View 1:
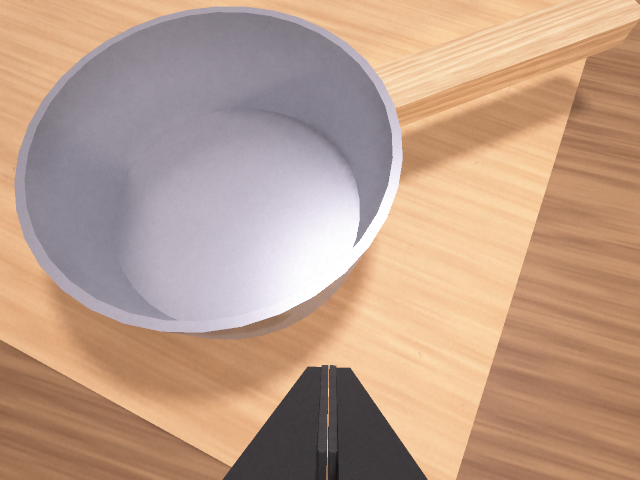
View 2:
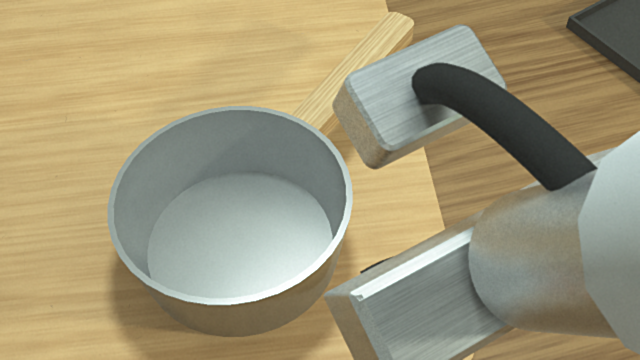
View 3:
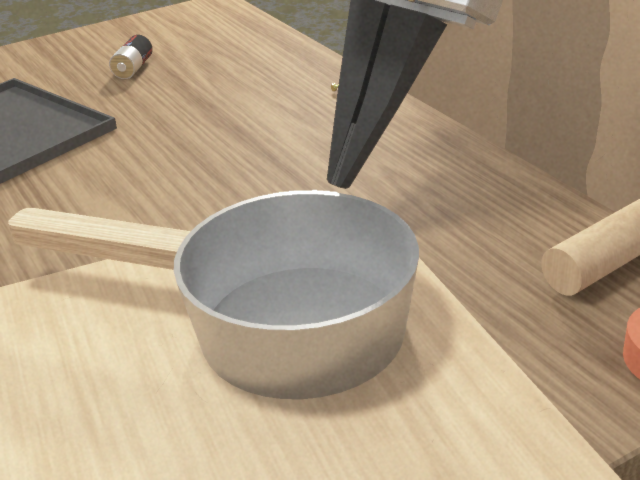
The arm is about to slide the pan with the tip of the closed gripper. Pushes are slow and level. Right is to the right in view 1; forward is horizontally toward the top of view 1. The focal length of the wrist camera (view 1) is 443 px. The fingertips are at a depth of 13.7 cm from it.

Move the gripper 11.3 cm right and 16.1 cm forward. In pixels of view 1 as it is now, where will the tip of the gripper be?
[578, 4]

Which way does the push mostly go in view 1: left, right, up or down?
up

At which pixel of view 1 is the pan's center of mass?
[247, 182]

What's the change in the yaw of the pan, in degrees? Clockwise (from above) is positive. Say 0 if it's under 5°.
-9

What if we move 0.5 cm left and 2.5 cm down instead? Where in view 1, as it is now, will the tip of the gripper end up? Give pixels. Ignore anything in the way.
[314, 386]

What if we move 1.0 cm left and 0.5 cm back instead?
[296, 394]

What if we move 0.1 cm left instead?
[324, 378]

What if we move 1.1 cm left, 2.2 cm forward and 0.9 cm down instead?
[297, 316]

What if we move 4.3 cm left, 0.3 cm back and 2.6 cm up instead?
[160, 381]

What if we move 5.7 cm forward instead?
[327, 212]
